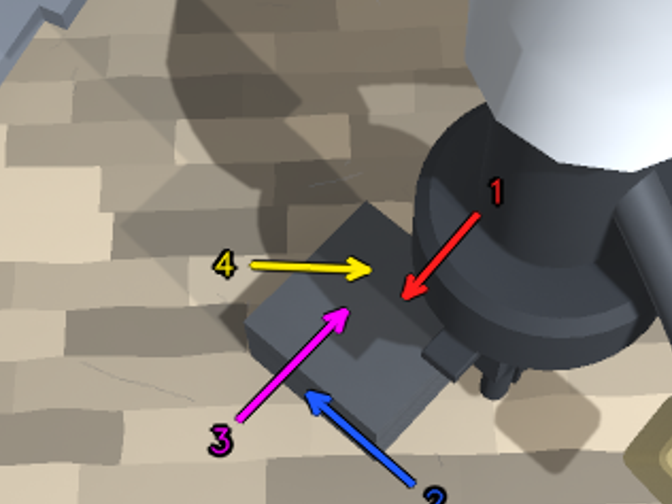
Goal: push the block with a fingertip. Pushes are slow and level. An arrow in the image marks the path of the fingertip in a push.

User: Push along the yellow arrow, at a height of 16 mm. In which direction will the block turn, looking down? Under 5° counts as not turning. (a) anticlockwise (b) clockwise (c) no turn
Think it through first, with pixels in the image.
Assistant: The push goes from (253, 265) to (366, 269).
In the image, it goes mostly right.
The center of mass is at (370, 330).
The push's line passes above the center of mass.
Pushing right, above the center of mass, turns it clockwise.
Answer: b
